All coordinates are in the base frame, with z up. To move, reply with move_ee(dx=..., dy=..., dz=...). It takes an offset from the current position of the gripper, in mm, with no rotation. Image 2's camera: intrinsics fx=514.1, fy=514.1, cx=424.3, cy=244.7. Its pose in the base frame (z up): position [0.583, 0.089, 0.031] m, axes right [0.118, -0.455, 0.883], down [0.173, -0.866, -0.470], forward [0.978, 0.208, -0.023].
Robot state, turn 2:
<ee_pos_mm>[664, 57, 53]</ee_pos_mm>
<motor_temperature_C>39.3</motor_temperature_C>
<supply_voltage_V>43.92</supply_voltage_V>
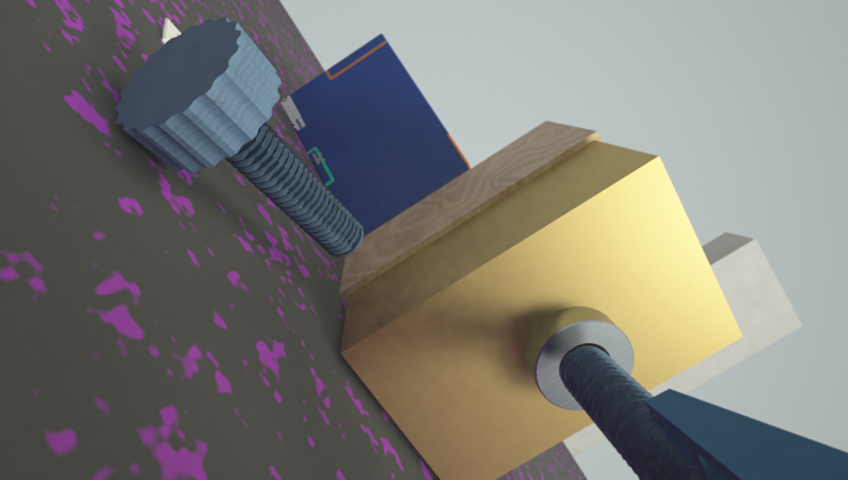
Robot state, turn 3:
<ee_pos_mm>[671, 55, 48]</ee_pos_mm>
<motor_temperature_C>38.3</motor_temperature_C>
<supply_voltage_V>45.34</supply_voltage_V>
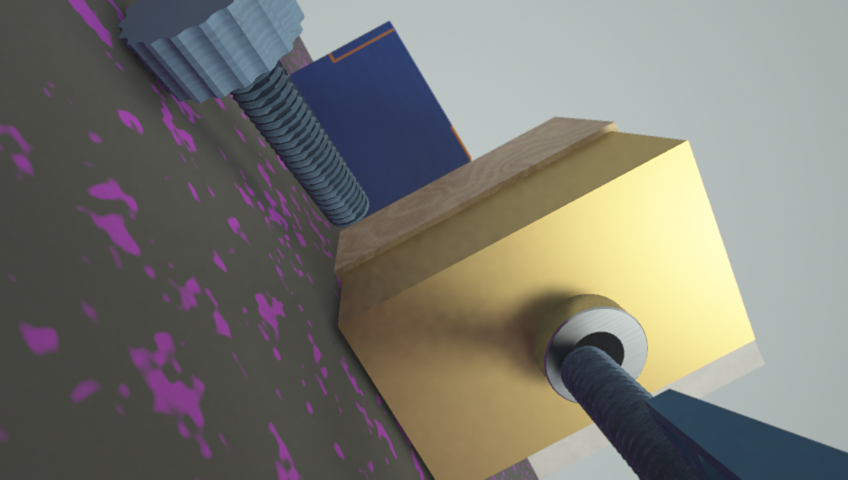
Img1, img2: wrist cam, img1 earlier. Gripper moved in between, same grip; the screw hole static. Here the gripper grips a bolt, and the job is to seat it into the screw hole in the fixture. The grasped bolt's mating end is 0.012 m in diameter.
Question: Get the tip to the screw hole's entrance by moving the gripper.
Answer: move_ee(dx=1, dy=1, dz=4)
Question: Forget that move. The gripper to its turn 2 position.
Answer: move_ee(dx=-7, dy=2, dz=5)
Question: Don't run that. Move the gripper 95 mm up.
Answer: move_ee(dx=0, dy=0, dz=95)
